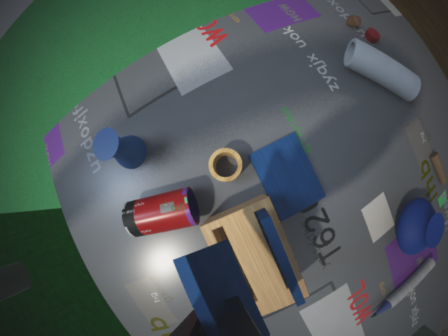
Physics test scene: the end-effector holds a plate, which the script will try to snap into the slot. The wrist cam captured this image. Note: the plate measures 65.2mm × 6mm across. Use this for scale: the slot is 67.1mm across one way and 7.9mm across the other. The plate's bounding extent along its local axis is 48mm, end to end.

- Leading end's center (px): (245, 291)
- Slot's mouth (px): (236, 268)
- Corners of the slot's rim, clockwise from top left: (212, 230), (222, 226), (258, 300), (248, 304)
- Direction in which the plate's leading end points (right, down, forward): [0.32, 0.19, 0.93]
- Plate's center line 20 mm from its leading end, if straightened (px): (245, 310)
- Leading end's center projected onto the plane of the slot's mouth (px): (244, 267)
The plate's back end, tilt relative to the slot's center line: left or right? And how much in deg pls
14° left
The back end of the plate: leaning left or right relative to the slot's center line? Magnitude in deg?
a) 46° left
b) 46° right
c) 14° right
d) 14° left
d
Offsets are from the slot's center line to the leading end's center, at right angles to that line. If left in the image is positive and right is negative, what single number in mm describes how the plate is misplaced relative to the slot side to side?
-6 mm
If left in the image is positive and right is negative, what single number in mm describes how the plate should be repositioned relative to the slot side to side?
+6 mm
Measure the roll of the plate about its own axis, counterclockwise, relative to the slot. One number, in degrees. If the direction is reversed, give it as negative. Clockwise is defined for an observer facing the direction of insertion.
1
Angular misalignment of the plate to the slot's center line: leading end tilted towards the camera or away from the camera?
Away
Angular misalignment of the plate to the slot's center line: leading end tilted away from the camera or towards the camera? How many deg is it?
7° away
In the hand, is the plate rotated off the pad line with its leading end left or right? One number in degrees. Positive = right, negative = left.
12
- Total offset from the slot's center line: 6 mm
